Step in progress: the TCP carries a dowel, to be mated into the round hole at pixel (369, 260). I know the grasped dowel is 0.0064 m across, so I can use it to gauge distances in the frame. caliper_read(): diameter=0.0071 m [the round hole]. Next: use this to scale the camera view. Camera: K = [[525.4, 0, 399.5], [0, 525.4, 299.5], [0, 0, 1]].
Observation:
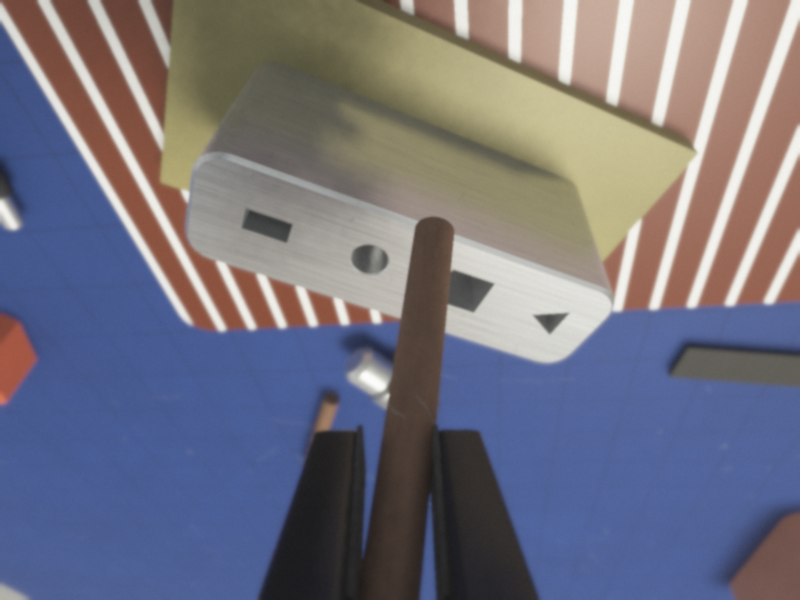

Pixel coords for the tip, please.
x=434, y=231

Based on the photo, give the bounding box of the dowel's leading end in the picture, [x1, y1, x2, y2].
[414, 216, 454, 244]

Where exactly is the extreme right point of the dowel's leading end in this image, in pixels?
x=454, y=233

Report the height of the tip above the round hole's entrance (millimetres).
7.5 mm

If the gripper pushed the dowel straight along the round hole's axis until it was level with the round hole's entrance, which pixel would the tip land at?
x=435, y=204

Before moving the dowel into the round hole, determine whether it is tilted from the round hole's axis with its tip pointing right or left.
right

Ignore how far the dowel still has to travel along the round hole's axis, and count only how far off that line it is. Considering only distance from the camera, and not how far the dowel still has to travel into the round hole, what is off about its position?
It is too close to the camera

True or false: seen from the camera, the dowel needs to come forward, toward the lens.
False

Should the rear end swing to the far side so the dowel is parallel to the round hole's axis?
no
